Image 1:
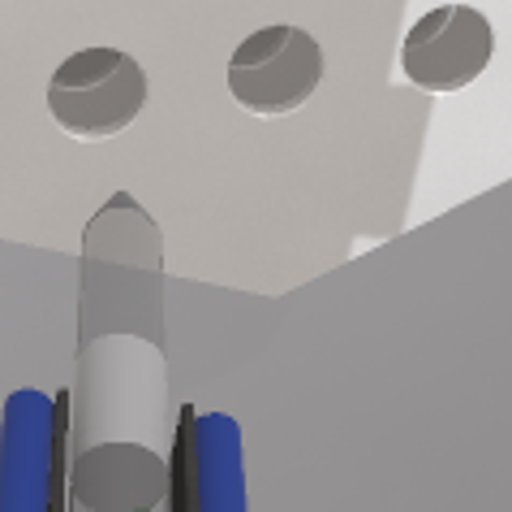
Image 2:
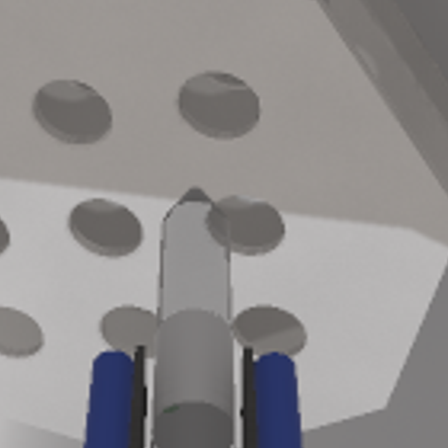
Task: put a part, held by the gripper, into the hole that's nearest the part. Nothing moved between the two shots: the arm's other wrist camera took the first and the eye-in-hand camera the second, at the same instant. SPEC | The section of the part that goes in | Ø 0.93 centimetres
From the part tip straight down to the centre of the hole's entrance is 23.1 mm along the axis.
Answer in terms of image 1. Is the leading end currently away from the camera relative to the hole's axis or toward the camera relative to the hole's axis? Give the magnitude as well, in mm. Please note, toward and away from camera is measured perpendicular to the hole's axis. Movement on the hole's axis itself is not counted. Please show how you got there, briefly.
Image 1: leading end at (121,198), hole at (97,94)
Image 2: leading end at (195,193), hole at (218,108)
Let g be the gap along the axis, d the offset away from image 1's camera, and s the offset to the right in image 1
s ≈ -1.5 mm
In image 1 it looks 12.6 mm out along the axis: 0.48 g + 0.87 d + 0.01 s = 12.6
In image 2 it looks 12.5 mm out along the axis: 0.62 g - 0.62 d + 0.48 s = 12.5
Solving: g = 23.1 mm, d = 1.8 mm
=> 1.8 mm away
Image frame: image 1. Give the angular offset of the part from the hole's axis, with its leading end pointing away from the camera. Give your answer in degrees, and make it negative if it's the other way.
0
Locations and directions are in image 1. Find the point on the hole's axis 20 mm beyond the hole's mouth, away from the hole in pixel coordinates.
(124,170)
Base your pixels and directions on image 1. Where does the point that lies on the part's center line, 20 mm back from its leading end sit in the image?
(121,305)
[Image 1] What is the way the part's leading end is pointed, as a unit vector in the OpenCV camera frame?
[0.02, -0.44, 0.90]
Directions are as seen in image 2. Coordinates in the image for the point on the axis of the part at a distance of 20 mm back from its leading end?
(194,284)
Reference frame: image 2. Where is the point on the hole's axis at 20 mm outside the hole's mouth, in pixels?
(195,189)
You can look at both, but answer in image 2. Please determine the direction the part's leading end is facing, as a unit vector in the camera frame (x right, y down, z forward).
[0.02, -0.44, 0.90]
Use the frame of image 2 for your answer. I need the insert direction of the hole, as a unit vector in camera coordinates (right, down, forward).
[0.20, -0.51, 0.84]
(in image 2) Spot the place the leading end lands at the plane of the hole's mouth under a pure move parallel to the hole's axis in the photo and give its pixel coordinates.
(222,97)
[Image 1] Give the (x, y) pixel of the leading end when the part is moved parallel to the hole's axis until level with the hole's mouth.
(90,108)
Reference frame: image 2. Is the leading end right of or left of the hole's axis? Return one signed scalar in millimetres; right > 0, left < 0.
0.2
